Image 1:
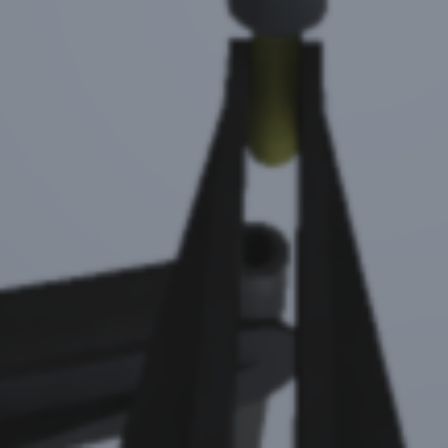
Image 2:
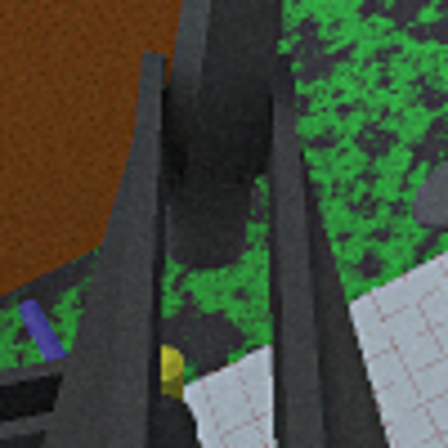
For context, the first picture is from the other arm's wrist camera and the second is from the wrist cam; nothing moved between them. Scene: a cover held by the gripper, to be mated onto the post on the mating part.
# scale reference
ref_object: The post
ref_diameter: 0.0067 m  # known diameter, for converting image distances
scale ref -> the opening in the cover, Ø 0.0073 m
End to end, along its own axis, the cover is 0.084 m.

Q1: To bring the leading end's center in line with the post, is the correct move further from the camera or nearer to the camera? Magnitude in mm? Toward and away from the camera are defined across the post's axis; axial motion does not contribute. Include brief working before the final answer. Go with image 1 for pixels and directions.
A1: Image 1: leading end at (254, 248), post at (272, 158)
Image 2: leading end at (203, 240), post at (160, 357)
Let g be the gap along the axis, d the offset away from image 1's camera, and s the offset to the right in image 1
s ≈ -2.2 mm
In image 1 it looks 14.3 mm out along the axis: 0.72 g - 0.7 d - 0.01 s = 14.3
In image 2 it looks 6.4 mm across the axis (right is positive): 0.97 d - 0.26 s = 6.4
Solving: g = 25.7 mm, d = 6.0 mm
=> Nearer, 6.0 mm
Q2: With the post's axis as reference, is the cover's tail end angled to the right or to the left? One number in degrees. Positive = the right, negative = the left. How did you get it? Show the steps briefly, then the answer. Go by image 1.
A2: Leading end at (254, 248)
50 mm back along its center line: (245, 405)
If it were straight, that would be at (251, 425)
The difference has a component of 6.7 px to the left
At about 5.35 px/mm, that's 6.7 / 5.35 = 1.3 mm
Its tail end leans asin(1.3 / 50) = 1° that way, so its leading end points to the right
=> -1
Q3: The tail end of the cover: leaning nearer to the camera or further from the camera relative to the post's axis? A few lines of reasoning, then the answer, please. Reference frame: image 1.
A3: Leading end at (254, 248)
50 mm back along its center line: (245, 405)
If it were straight, that would be at (251, 425)
The difference has a component of 18.9 px further from the camera
At about 4.37 px/mm, that's 18.9 / 4.37 = 4.3 mm
Its tail end leans asin(4.3 / 50) = 5° that way, so its leading end points nearer to the camera
=> Further
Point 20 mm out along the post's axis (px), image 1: (268, 253)
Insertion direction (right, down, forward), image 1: [0.06, -0.82, -0.57]
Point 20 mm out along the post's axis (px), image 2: (155, 268)
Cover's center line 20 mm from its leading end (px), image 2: (216, 131)
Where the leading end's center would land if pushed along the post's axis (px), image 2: (204, 358)
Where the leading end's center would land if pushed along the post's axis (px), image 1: (257, 128)
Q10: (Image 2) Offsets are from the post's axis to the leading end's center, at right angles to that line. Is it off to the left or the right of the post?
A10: right
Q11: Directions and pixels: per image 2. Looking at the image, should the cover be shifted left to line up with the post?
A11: Yes
